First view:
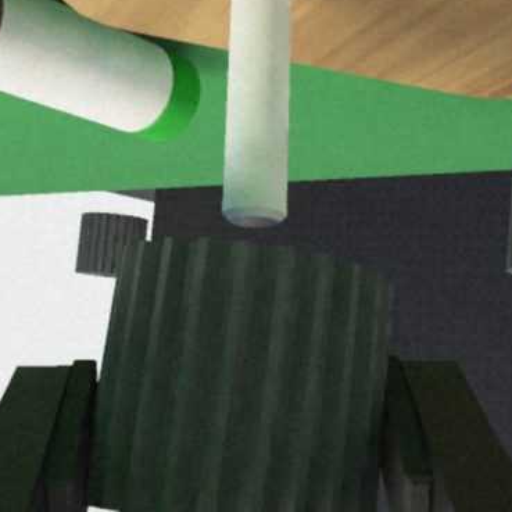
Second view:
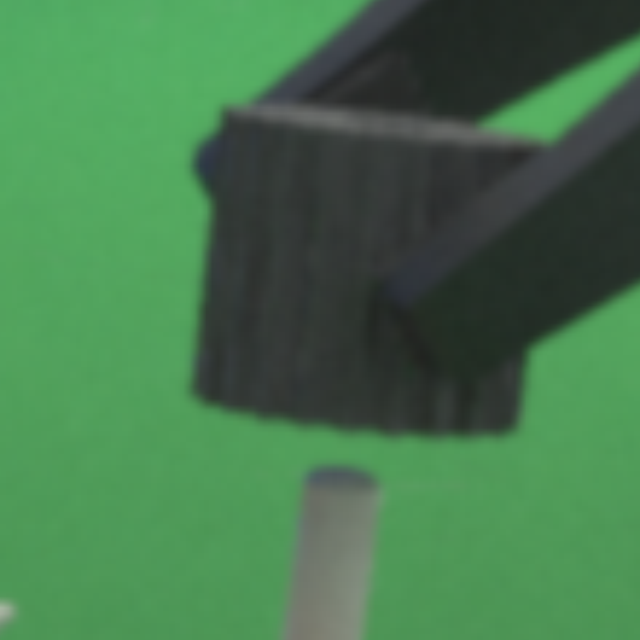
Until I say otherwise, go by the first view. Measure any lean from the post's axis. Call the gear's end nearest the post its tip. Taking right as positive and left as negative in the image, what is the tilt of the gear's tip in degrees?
5°
